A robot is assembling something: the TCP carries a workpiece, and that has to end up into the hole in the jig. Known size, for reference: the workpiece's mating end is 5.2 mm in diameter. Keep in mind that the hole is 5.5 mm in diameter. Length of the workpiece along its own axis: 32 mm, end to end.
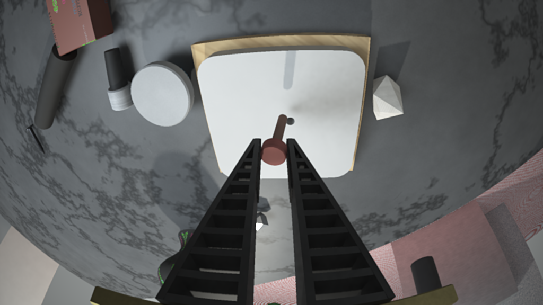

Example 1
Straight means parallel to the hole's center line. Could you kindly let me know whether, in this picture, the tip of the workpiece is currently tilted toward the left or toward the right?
The tip is tilted toward the right.
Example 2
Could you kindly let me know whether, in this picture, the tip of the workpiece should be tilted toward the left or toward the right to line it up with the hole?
The tip should be tilted toward the left.
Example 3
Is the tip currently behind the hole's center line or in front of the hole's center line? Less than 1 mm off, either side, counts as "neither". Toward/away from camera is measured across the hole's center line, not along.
In front
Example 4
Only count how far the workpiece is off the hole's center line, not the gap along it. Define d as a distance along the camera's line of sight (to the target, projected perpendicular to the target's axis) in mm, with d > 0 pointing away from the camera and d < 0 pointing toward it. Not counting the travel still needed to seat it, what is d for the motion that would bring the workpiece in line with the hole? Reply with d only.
7.7
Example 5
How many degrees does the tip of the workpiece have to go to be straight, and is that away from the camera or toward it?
4°, away from the camera
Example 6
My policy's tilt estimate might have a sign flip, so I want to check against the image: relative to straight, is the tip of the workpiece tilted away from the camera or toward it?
The tip is tilted toward the camera.
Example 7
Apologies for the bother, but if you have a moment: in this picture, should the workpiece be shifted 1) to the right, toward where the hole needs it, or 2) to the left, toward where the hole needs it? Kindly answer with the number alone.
1
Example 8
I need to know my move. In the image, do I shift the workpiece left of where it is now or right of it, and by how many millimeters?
Right of it, 4.3 mm
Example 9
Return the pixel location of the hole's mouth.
(290, 121)
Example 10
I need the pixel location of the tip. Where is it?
(282, 118)
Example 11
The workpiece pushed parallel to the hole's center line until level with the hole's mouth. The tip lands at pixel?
(283, 110)
